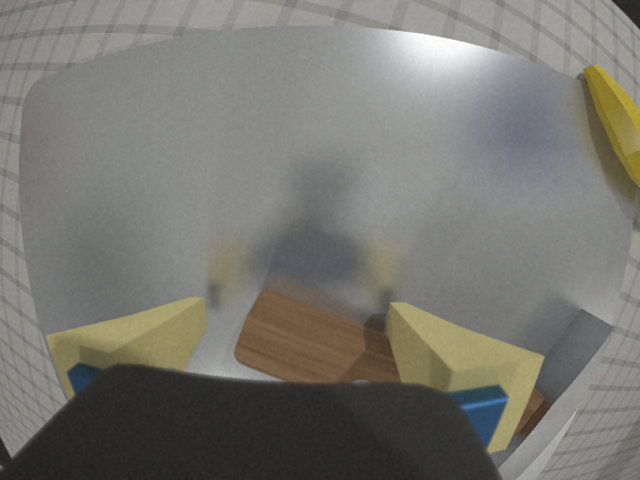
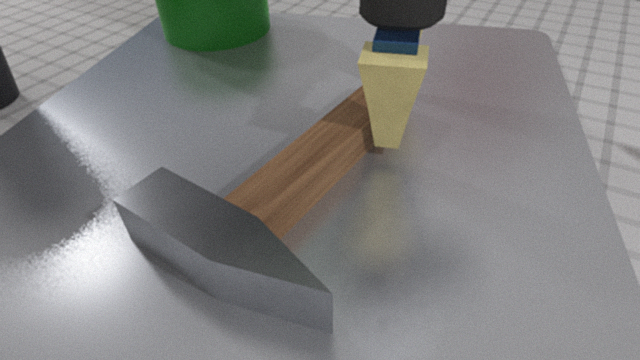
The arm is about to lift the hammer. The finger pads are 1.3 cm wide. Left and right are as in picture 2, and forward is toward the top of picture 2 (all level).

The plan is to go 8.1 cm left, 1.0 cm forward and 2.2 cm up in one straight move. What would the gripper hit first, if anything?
The hammer
